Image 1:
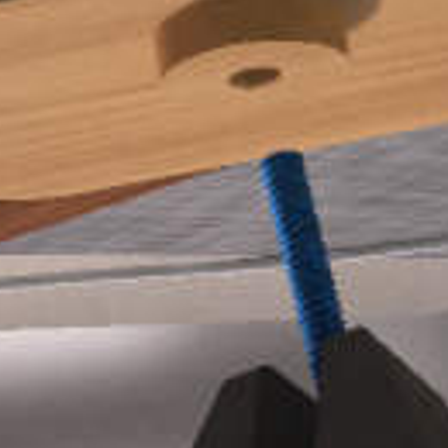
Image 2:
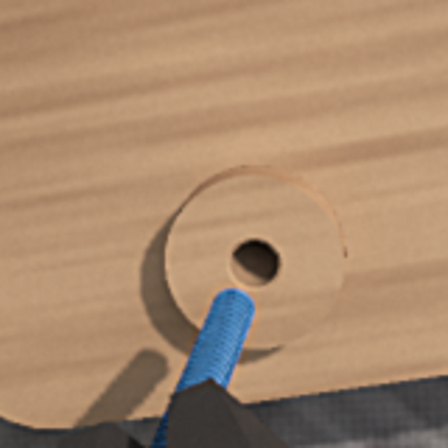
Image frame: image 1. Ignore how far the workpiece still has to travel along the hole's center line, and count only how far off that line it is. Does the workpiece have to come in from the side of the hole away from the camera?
No

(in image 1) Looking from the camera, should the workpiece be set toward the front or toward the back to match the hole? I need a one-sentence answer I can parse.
It should be set toward the back.

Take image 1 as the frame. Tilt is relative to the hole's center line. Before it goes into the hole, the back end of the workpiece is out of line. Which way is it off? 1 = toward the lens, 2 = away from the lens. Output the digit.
1

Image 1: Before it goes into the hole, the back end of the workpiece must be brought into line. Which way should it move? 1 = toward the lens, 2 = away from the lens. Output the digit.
2

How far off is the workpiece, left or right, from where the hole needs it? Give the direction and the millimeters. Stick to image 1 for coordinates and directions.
1.1 mm right

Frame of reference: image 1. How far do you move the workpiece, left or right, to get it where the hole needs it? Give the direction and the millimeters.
1.1 mm left

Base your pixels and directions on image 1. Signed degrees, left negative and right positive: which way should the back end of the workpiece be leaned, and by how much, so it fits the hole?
-5°

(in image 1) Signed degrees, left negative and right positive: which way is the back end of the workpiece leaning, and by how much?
+5°

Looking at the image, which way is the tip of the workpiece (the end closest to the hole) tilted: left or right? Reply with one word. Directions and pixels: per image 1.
left
